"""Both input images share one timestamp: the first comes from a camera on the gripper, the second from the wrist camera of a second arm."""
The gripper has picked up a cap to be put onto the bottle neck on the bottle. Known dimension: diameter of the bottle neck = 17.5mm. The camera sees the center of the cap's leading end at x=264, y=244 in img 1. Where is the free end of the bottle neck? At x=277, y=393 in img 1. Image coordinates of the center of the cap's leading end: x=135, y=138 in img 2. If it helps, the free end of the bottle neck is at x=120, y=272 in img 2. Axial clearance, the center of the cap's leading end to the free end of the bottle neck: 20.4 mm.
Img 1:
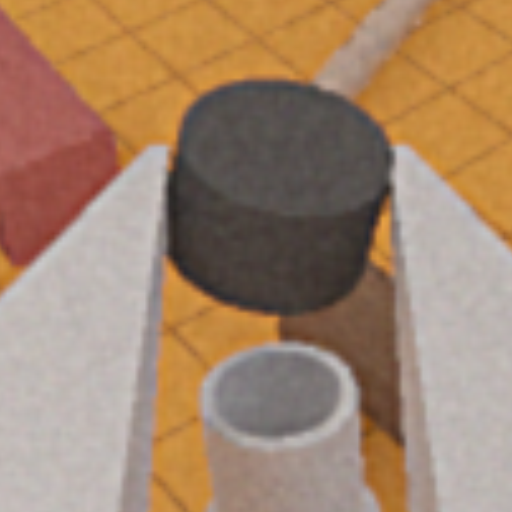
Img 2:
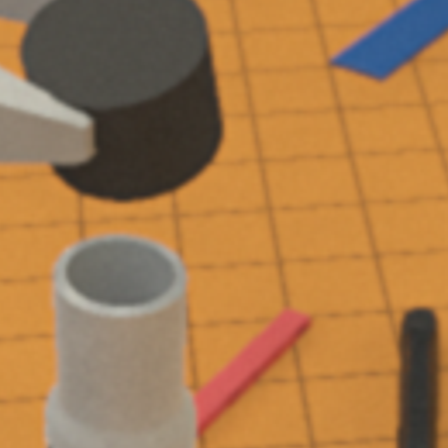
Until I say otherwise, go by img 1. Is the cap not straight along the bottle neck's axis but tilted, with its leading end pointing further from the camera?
yes

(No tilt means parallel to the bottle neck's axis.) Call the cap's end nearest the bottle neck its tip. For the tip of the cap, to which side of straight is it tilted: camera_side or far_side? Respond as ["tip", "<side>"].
["tip", "far_side"]

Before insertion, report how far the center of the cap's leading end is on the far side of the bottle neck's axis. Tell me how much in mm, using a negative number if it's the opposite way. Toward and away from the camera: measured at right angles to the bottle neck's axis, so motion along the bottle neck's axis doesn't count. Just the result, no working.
2.3

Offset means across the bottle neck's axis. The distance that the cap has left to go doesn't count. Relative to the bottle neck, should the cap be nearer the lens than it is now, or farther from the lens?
Nearer

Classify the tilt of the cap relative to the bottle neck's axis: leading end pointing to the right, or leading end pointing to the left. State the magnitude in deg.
left, 13.2°
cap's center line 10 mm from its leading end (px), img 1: x=280, y=175
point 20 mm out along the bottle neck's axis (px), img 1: x=263, y=261
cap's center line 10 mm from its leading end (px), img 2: x=120, y=71
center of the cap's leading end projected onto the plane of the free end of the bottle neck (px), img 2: x=134, y=279
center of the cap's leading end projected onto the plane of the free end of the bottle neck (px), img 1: x=278, y=379

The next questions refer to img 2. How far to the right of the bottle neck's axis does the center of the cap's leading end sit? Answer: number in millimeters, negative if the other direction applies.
1.9

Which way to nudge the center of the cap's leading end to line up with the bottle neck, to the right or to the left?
left
